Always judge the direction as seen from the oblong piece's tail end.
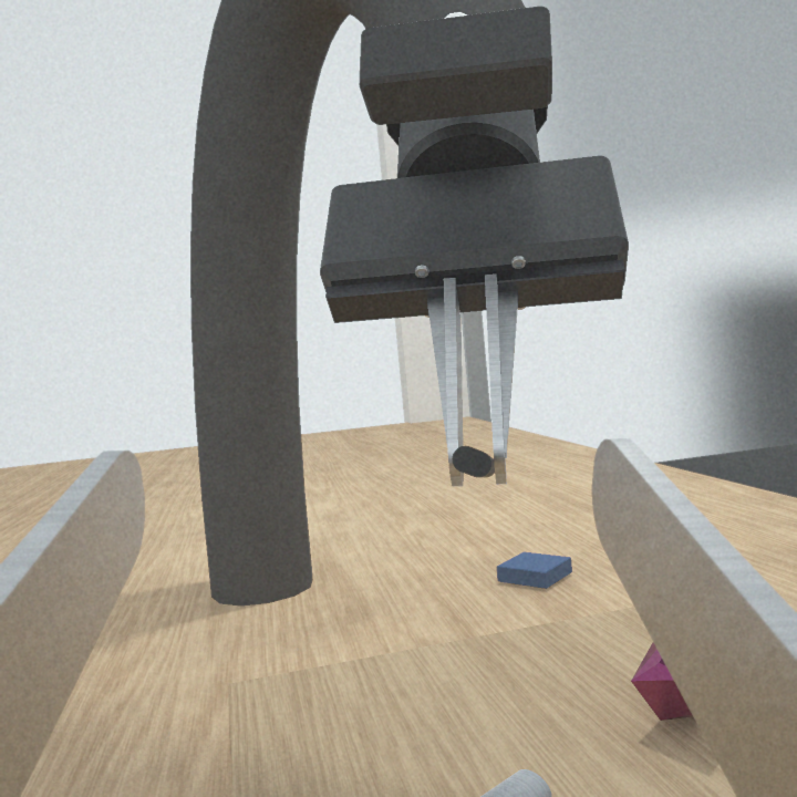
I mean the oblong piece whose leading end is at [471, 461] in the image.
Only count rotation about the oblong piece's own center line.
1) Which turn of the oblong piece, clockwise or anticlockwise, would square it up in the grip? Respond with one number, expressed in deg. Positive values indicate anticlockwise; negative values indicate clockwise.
-24
